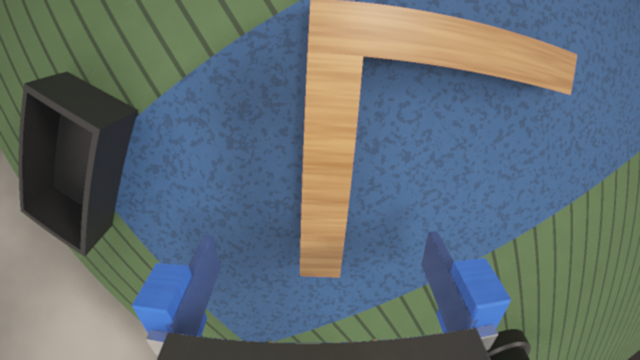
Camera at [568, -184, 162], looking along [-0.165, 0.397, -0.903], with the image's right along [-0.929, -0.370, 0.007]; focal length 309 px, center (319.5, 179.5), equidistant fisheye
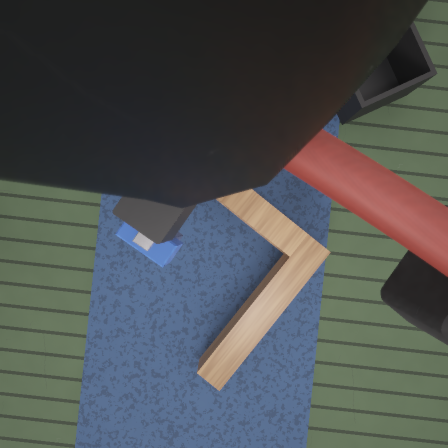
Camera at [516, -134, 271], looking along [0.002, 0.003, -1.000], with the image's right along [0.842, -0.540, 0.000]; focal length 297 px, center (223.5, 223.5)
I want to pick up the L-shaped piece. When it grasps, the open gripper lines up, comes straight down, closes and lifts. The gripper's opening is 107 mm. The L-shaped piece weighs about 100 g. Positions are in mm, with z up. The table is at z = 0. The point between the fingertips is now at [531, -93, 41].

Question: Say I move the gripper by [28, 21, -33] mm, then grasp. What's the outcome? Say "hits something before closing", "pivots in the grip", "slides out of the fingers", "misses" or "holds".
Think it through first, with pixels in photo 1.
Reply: Open fingertips: [185, 227] and [352, 227]
Their height above the table: 8 mm
Way in: clear.
The fingers overlap it by 18 mm from their tips.
Width at the pads: 32 mm
Once gripped, the pads press on it head-on.
Weight: about 100 g
Center of mass: [397, 103], 86 mm horizontally from the middle of where it's gripped
The pads can hold that.
Answer: holds

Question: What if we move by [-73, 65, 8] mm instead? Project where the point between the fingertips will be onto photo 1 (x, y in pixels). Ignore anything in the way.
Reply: [384, 355]
